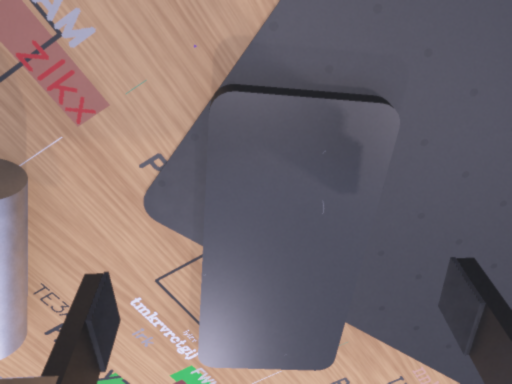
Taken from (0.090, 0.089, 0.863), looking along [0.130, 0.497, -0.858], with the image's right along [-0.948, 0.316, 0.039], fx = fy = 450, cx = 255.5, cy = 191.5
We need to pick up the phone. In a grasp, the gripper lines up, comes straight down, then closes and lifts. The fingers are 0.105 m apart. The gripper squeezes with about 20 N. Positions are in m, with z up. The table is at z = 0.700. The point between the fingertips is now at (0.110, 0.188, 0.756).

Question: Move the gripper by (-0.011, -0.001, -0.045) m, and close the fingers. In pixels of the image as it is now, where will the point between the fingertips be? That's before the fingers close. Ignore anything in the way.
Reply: (295, 200)

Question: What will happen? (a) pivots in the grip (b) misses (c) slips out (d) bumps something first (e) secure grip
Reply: b
